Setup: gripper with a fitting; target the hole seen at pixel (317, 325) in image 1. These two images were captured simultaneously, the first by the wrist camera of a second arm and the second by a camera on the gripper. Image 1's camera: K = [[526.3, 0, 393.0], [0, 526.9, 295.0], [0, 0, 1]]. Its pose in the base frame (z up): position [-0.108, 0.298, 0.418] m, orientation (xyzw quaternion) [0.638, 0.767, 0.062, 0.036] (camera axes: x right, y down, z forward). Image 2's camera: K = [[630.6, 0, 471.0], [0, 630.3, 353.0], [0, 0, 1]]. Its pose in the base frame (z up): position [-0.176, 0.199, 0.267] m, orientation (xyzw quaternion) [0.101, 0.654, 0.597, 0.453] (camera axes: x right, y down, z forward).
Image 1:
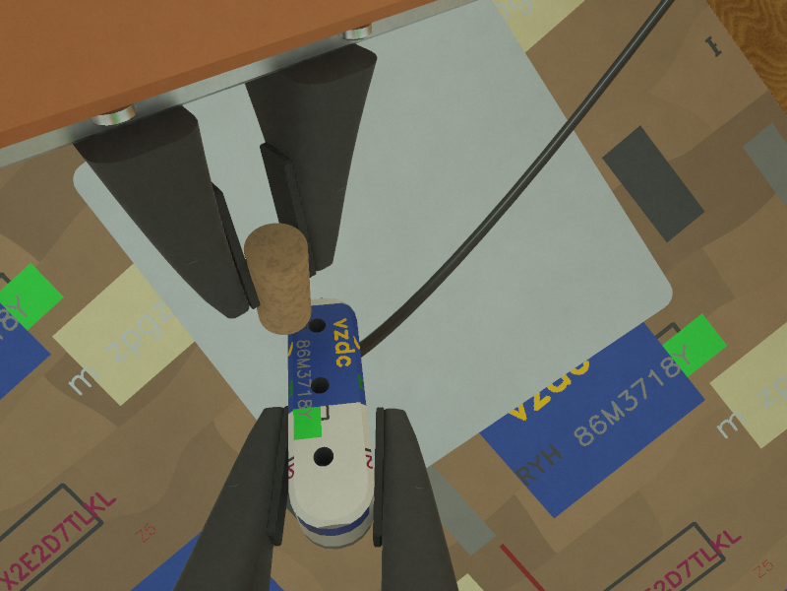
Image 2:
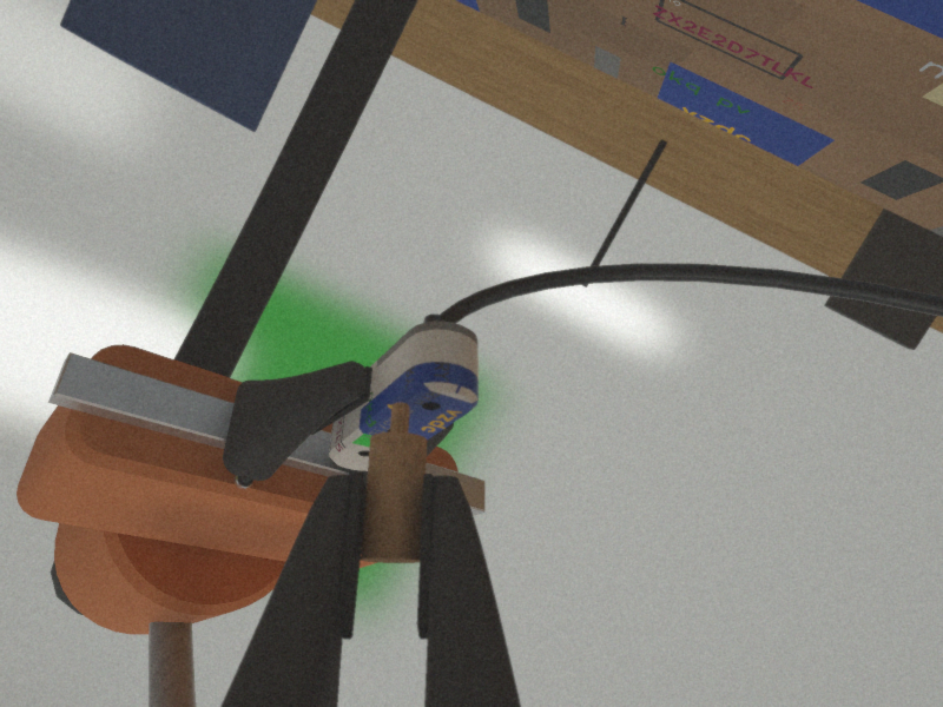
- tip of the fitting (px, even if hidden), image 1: [287, 327]
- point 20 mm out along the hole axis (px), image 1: [307, 268]
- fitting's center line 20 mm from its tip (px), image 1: [280, 279]
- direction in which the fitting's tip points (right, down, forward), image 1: [-0.10, 0.53, 0.84]
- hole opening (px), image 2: [431, 406]
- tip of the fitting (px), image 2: [400, 404]
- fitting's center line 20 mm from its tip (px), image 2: [394, 503]
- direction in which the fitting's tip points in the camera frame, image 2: [0.02, -0.92, 0.39]
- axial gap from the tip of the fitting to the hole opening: 1.2 mm
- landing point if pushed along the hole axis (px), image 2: [401, 399]
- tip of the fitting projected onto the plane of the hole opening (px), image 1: [287, 330]
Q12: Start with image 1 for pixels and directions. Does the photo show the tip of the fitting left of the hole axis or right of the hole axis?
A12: left
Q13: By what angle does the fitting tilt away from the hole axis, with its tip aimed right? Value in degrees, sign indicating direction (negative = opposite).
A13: -3
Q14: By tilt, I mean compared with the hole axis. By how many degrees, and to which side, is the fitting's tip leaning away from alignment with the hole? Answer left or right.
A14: 3 degrees, left
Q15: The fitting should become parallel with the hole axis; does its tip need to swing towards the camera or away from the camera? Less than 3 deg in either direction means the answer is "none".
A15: towards
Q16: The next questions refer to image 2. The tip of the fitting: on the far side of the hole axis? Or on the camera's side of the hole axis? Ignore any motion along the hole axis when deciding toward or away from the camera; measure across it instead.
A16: camera's side
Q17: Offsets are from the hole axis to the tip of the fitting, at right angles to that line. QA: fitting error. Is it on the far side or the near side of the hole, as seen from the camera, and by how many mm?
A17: Near side, 2.5 mm
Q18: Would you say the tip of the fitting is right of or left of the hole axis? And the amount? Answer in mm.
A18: 6.3 mm left
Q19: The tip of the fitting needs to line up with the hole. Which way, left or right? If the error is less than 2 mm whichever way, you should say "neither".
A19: right
